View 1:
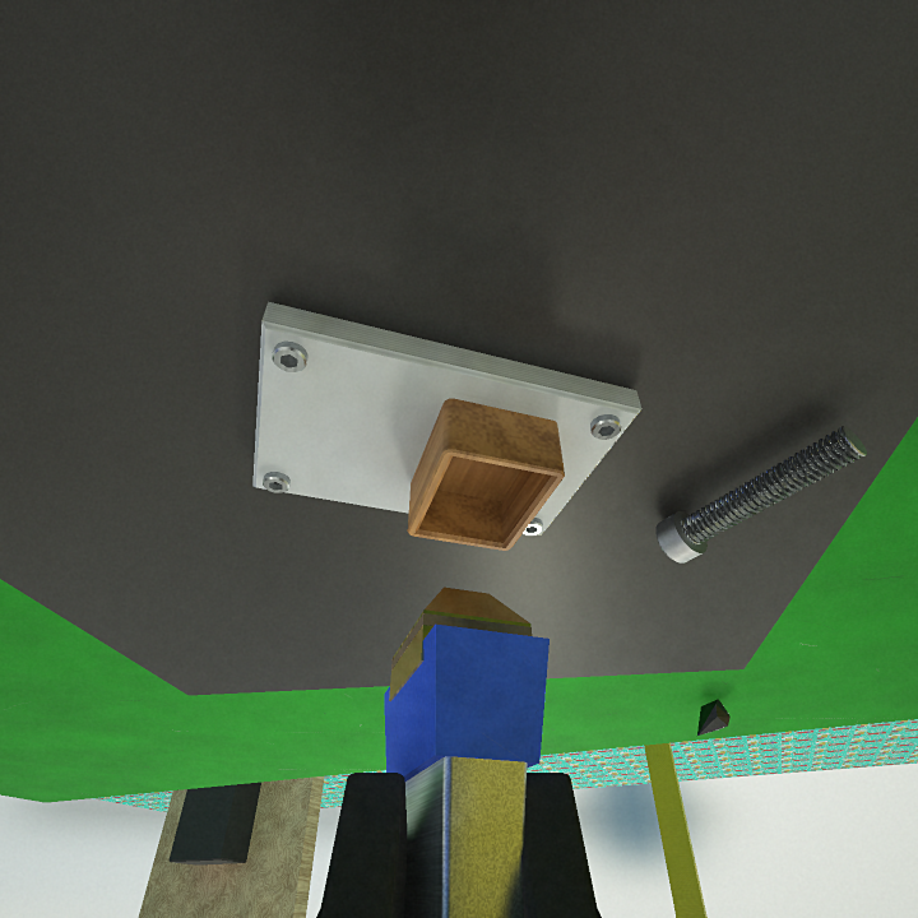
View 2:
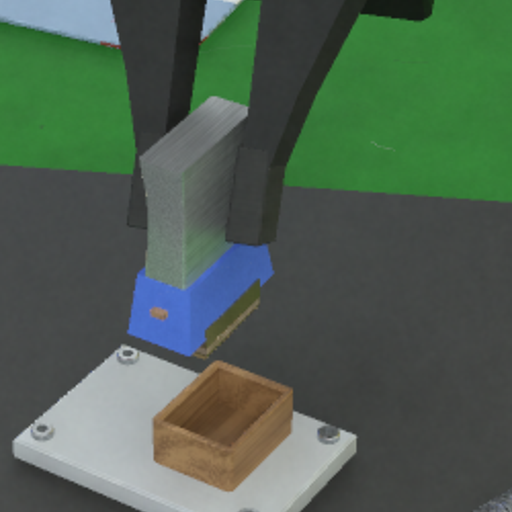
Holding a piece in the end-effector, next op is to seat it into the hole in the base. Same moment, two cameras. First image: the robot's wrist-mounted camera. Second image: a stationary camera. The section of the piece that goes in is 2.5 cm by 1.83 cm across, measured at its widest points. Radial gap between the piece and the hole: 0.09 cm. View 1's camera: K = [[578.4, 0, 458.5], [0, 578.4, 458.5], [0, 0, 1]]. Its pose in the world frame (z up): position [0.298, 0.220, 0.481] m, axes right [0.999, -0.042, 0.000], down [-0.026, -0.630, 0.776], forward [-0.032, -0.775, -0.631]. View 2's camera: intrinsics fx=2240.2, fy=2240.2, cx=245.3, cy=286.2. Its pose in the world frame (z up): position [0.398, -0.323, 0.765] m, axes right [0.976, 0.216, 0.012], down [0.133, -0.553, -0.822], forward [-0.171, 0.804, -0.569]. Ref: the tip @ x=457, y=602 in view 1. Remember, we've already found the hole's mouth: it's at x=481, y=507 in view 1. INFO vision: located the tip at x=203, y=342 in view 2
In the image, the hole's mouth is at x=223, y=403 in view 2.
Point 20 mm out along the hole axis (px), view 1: x=483, y=597
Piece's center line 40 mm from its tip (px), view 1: x=452, y=863
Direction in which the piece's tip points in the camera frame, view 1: [0.02, -0.80, 0.60]
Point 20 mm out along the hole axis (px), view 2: x=224, y=340
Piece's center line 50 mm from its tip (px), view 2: x=198, y=176
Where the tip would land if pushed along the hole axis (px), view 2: x=203, y=405
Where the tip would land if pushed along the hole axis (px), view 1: x=457, y=512
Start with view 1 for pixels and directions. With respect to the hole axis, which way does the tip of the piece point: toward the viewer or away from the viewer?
Toward
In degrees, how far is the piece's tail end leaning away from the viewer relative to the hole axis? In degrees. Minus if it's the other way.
2
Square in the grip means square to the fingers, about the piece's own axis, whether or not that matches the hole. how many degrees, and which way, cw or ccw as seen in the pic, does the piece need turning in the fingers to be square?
17° ccw
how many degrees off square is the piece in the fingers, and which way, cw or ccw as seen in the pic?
17° cw
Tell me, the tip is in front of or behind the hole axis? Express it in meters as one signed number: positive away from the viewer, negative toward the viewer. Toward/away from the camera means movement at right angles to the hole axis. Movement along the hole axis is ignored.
0.002
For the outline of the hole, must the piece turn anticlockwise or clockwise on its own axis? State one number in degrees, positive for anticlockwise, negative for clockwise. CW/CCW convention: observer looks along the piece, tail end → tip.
0
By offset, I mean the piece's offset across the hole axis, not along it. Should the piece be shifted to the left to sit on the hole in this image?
No
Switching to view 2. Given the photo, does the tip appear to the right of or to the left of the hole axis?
Left
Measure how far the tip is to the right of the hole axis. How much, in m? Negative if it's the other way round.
-0.005
